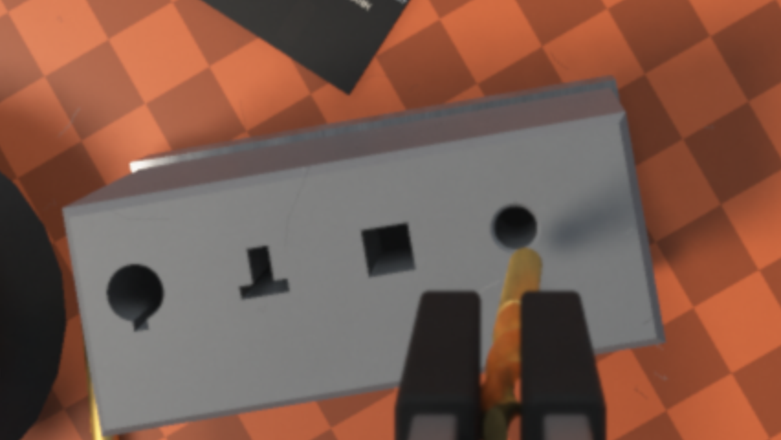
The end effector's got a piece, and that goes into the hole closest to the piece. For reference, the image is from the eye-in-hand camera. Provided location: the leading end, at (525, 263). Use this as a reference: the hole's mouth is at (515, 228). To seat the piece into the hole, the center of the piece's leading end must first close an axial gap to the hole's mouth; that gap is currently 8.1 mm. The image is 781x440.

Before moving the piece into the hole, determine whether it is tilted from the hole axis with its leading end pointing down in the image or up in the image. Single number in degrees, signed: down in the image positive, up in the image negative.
1
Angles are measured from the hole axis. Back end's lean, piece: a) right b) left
b
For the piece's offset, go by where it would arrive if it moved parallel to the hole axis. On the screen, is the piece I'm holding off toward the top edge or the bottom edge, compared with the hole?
bottom
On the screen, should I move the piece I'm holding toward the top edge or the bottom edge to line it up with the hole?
top
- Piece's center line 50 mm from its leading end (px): (507, 365)
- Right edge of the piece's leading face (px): (539, 263)
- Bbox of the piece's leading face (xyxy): [512, 250, 539, 277]
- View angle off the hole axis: 12°
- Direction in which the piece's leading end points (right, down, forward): [0.06, 0.02, 1.00]
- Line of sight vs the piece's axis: 13°
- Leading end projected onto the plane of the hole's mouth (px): (526, 251)
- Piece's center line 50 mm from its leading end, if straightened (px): (524, 369)
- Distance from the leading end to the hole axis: 4.1 mm
